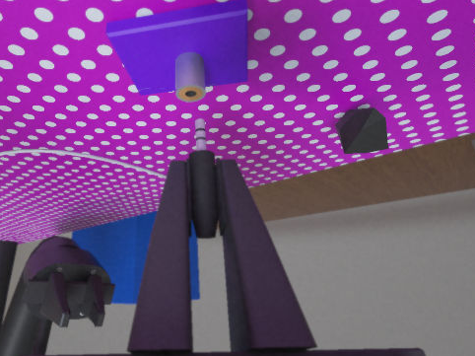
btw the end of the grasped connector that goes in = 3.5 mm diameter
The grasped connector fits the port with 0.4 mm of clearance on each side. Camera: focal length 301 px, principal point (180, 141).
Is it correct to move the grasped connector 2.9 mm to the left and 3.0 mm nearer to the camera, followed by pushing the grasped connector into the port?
Yes. It's already straight, so go ahead.
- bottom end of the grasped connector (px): (199, 120)
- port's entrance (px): (190, 93)
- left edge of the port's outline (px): (185, 94)
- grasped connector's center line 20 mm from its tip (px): (202, 171)
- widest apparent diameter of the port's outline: 11 px
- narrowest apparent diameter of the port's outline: 6 px
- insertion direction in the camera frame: [-0.02, -0.90, 0.43]
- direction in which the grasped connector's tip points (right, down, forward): [-0.02, -0.90, 0.43]
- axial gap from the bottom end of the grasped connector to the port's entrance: 9.7 mm
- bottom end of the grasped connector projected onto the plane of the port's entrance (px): (198, 97)
